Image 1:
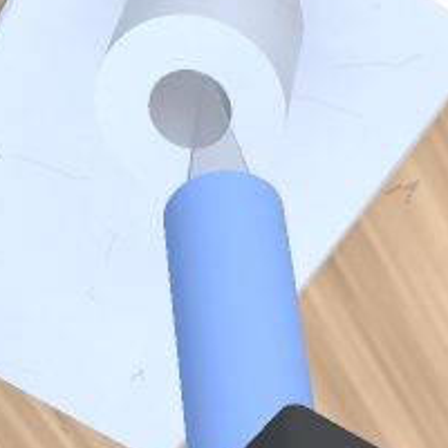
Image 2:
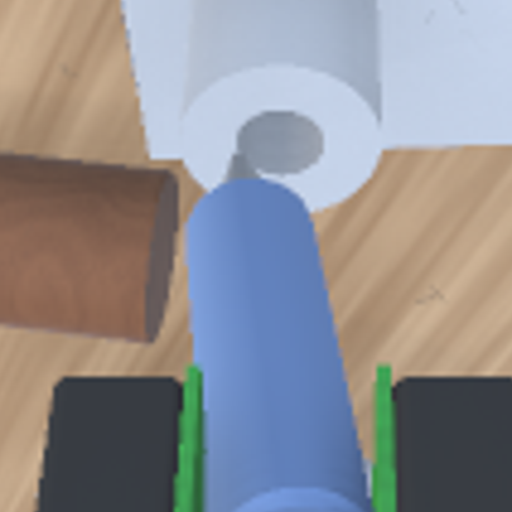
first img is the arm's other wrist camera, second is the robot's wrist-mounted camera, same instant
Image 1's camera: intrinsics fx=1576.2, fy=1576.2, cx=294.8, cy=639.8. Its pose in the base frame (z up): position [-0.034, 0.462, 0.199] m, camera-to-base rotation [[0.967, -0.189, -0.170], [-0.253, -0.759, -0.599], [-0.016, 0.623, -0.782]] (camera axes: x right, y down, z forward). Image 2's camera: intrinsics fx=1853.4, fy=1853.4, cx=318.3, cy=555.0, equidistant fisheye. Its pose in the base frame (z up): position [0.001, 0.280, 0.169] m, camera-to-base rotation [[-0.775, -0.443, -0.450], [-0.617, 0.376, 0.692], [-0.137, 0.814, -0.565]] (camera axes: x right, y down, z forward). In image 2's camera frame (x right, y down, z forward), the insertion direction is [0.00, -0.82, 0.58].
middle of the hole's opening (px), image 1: [190, 109]
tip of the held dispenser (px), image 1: [207, 88]
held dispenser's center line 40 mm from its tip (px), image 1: [243, 369]
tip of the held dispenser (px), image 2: [238, 159]
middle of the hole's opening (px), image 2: [280, 143]
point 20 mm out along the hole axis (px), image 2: [277, 274]
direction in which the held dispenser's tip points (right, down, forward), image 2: [-0.09, -0.58, 0.81]
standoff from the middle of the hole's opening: 2.3 mm
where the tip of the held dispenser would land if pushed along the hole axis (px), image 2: [239, 145]
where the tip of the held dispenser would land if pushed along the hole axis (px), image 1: [209, 79]
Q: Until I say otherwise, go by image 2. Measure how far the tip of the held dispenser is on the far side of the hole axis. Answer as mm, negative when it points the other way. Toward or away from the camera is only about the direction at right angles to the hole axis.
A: 0.5
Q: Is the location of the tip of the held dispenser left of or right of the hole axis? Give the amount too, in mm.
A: left, 4.4 mm
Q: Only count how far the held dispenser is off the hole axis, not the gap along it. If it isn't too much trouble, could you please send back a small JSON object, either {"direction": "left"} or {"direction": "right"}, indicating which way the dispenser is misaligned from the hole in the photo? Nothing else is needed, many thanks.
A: {"direction": "left"}
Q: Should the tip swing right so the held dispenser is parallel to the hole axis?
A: yes
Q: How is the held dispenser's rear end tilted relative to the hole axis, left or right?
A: right
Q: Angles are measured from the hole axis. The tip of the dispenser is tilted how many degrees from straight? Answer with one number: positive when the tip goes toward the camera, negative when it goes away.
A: -19°
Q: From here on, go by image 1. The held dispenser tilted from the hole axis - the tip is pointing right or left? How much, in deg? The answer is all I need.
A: left, 16°
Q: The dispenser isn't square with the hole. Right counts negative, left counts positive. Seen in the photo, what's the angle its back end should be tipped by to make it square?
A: 16°
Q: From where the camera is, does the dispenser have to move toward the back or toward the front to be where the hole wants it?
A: back
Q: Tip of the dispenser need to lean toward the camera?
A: No
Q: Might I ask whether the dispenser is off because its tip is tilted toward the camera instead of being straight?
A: Yes
